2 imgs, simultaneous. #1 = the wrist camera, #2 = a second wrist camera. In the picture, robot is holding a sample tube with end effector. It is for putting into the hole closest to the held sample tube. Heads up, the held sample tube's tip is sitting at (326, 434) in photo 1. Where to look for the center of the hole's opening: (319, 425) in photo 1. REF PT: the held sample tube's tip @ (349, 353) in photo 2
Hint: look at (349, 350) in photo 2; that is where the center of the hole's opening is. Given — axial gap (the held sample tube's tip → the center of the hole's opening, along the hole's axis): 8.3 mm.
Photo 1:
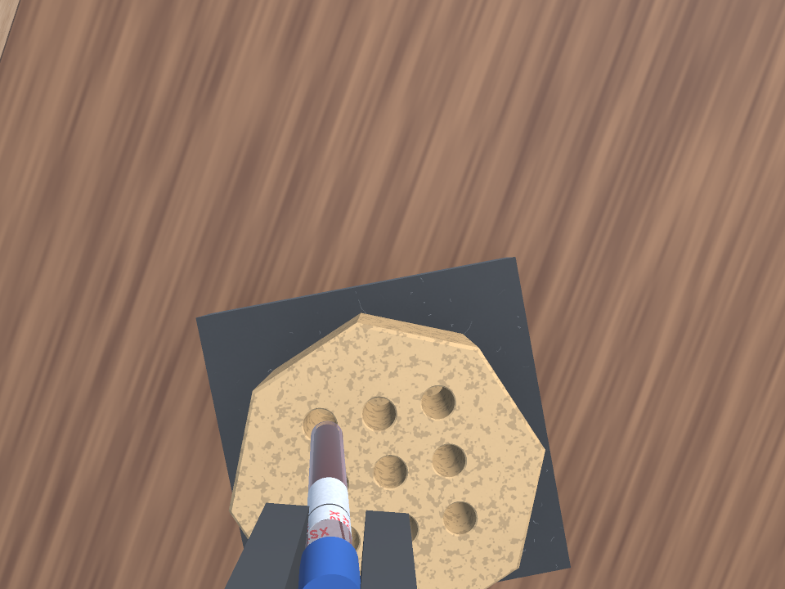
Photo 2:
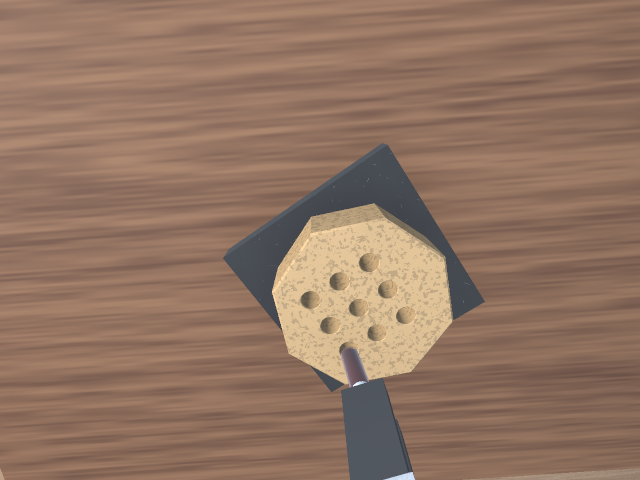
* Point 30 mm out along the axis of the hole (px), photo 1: (308, 454)
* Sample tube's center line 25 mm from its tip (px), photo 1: (327, 470)
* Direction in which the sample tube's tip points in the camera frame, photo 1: [-0.12, -0.16, 0.98]
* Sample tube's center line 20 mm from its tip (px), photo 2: (355, 370)
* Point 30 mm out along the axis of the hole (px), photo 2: (354, 382)
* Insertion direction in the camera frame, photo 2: [-0.02, -0.29, 0.96]
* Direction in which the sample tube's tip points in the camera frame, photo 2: [-0.07, -0.16, 0.98]
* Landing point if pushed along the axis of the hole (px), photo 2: (348, 345)
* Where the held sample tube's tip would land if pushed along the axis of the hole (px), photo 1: (329, 427)

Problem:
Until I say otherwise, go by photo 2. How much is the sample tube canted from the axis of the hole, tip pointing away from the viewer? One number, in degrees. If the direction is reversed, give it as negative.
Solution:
7

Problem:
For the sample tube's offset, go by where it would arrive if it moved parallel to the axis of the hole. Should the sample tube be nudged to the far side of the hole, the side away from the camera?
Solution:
Yes

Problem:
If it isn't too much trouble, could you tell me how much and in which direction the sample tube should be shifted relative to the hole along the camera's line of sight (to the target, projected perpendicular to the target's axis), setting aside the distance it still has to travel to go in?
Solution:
3.2 mm away from the camera

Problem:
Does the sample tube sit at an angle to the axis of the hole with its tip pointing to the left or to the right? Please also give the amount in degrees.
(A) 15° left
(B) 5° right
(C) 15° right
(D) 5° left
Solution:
D

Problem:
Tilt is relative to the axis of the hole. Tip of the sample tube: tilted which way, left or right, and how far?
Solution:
5° to the left

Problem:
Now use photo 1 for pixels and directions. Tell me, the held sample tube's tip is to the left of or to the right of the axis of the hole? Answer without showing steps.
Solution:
Right
